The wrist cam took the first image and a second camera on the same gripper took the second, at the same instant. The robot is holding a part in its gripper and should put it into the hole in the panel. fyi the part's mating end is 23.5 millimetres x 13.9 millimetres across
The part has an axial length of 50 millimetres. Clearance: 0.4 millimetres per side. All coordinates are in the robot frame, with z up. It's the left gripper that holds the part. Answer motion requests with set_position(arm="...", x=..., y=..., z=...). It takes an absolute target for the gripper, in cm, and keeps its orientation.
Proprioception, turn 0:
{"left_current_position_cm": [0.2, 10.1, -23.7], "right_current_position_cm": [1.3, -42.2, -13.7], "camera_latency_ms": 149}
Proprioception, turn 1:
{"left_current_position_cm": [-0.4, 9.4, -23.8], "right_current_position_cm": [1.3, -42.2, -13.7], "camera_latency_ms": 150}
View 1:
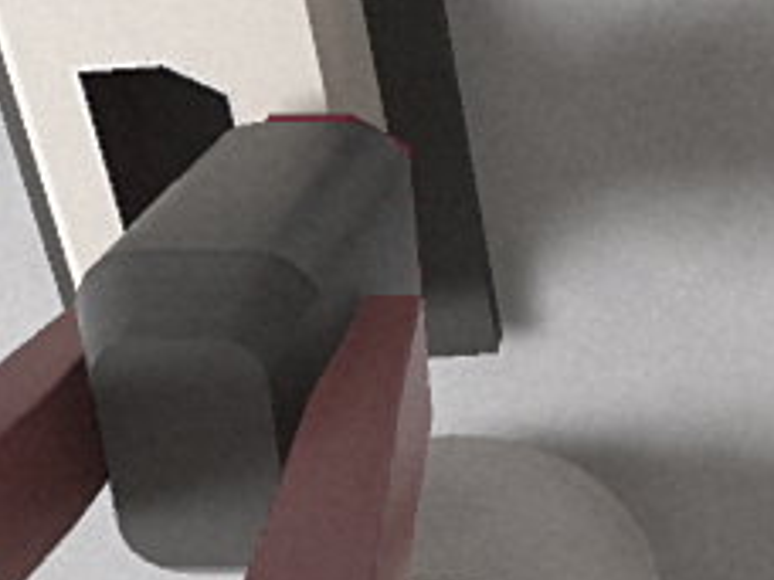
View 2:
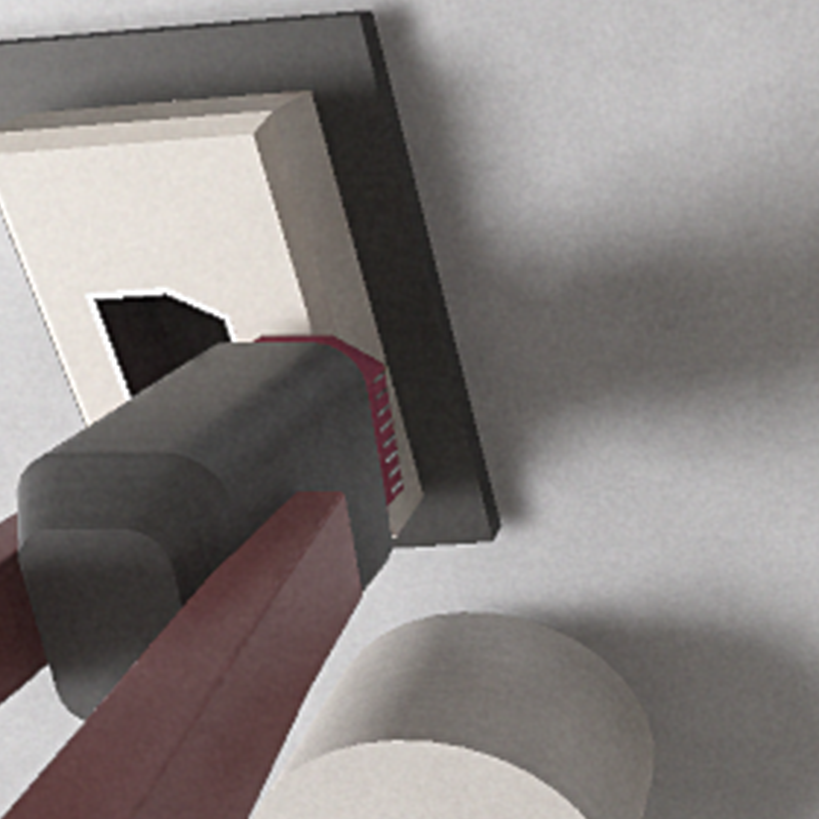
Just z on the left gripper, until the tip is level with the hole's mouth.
set_position(arm="left", x=-0.4, y=9.4, z=-23.9)
